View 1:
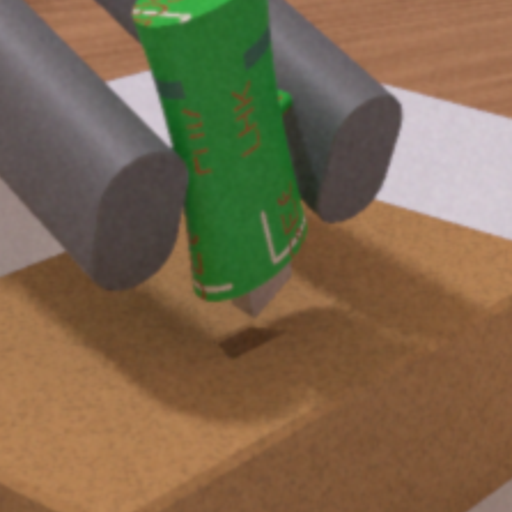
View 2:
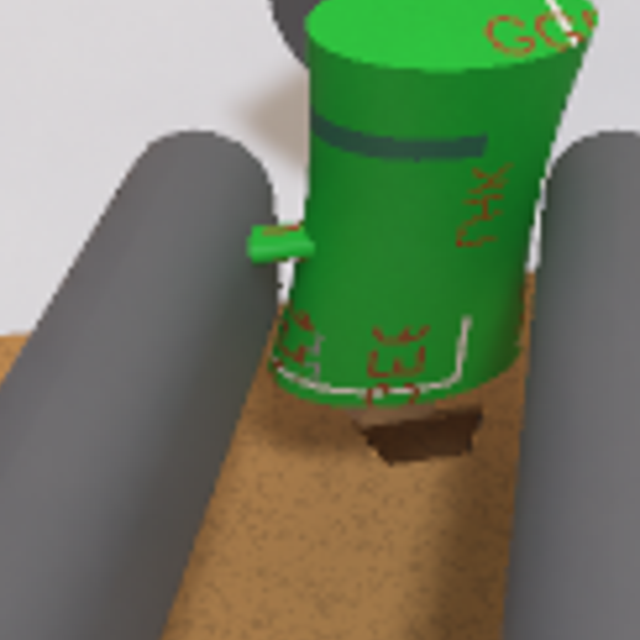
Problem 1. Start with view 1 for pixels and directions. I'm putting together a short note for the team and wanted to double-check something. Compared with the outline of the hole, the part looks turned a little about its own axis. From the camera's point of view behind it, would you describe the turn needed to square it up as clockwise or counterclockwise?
Clockwise
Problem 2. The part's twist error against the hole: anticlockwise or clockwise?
The twist error is anticlockwise.
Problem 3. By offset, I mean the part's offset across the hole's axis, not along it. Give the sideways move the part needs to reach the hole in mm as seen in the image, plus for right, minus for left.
-1.7 mm
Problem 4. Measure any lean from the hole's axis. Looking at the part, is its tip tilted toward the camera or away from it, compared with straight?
away
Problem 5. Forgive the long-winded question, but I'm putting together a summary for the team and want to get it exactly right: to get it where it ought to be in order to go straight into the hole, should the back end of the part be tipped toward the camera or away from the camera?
Away
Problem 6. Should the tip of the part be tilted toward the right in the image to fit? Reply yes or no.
no
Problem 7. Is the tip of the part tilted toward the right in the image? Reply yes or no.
yes
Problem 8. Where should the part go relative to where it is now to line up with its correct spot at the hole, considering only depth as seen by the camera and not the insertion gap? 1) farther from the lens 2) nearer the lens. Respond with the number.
2
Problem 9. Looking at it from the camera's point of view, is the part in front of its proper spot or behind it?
behind
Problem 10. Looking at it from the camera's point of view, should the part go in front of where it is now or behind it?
front
